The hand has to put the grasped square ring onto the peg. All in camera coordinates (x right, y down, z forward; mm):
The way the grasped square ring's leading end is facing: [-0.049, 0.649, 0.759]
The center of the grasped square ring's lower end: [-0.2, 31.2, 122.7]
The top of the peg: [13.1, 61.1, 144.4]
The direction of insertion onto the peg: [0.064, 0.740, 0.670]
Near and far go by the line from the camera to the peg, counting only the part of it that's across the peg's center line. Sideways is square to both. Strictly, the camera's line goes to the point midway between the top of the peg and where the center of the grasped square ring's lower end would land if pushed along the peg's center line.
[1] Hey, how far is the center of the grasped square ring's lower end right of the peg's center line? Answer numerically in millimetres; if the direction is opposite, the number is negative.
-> -10.9
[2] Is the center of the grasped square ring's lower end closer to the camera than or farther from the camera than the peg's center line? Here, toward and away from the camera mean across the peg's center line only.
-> farther
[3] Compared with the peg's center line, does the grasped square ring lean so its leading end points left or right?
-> left
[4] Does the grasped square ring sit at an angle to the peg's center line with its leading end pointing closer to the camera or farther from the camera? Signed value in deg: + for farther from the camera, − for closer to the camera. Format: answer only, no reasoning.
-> +8
